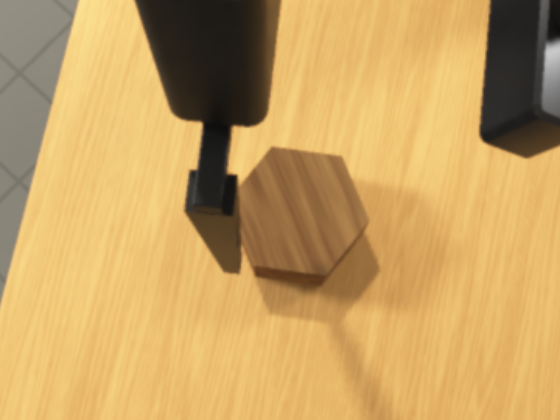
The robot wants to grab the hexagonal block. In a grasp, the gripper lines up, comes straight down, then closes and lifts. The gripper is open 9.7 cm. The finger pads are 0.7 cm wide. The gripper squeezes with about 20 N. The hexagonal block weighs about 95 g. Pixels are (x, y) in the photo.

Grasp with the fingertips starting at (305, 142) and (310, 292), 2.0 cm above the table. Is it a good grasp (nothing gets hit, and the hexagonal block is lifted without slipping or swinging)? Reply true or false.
true
